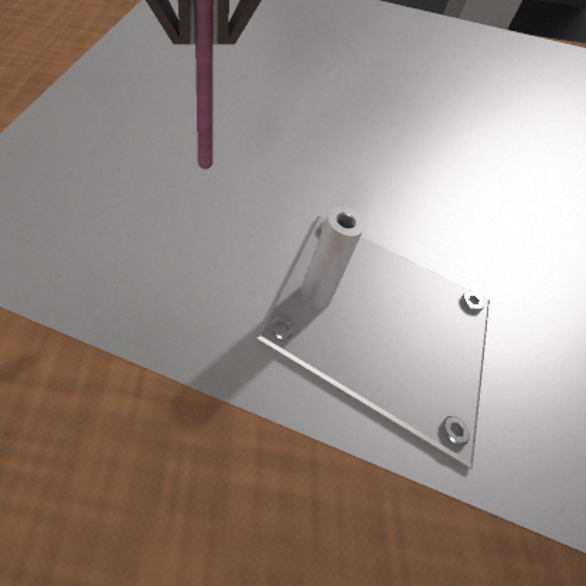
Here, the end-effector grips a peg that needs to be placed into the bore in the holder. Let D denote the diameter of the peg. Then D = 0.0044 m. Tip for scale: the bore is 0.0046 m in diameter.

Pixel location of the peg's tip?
(205, 167)
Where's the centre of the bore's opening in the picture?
(346, 220)
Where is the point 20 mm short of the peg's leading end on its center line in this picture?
(204, 108)
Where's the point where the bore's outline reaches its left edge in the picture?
(337, 218)
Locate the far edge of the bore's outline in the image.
(346, 214)
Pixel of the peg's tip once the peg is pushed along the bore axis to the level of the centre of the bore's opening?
(204, 175)
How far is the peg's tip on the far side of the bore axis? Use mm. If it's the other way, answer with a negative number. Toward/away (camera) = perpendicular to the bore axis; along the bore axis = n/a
+1.1
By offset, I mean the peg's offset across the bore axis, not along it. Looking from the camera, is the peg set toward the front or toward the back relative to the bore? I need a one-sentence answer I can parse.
It is set toward the back.
